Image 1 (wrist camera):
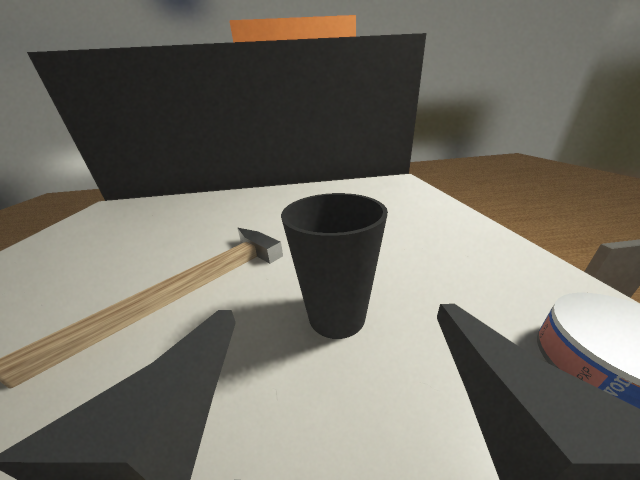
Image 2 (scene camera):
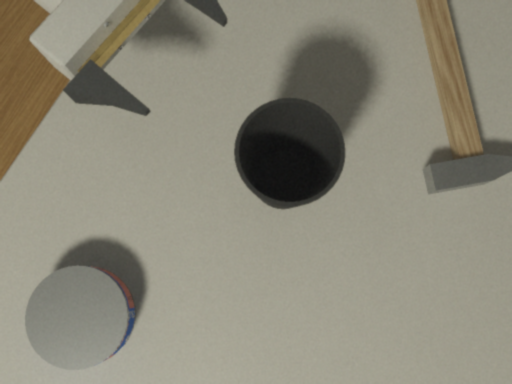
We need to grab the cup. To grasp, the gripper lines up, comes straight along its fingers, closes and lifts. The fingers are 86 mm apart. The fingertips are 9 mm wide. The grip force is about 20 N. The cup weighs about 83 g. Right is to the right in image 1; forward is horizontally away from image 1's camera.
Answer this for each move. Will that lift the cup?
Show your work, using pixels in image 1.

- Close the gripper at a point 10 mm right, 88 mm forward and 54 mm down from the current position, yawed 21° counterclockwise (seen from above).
Open fingertips: [293, 292] and [386, 267]
Their height above the table: 56 mm
Way in: clear.
The fingers overlap it by 21 mm from their tips.
Width at the pads: 62 mm
Once gripped, the pads press on it about 20° from head-on.
Weight: about 83 g
Center of mass: [335, 271]
The pads can hold that.
Answer: Yes.
